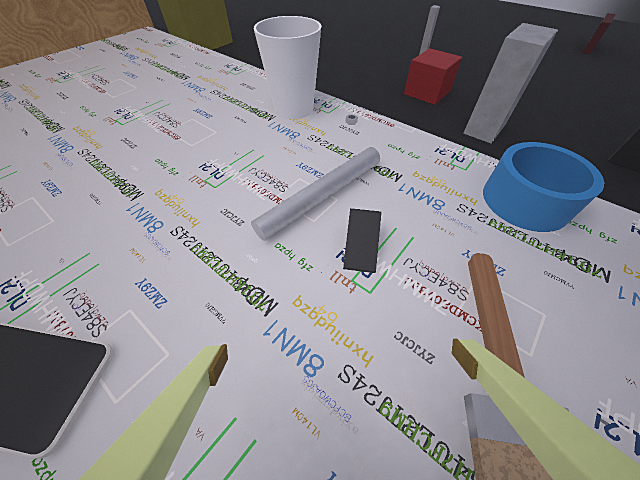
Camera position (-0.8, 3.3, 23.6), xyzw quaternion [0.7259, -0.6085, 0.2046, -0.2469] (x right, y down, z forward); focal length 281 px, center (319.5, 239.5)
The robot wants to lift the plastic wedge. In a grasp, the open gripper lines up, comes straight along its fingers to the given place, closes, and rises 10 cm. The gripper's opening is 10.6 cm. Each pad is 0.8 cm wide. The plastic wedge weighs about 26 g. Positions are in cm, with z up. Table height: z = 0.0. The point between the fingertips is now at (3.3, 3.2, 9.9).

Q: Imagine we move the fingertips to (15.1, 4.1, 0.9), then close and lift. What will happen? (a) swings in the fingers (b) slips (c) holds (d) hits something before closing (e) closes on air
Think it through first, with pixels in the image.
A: Open fingertips: (288, 253) and (395, 251)
Their height above the table: 0.9 cm
Way in: clear.
The fingers overlap it by 0.4 cm from their tips.
They meet a corner or a slope.
That's too steep for friction to hold.
Answer: b

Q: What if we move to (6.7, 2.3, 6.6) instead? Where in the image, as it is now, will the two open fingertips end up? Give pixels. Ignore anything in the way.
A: (274, 314) and (441, 310)

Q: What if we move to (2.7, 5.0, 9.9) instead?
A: (185, 356) and (412, 351)
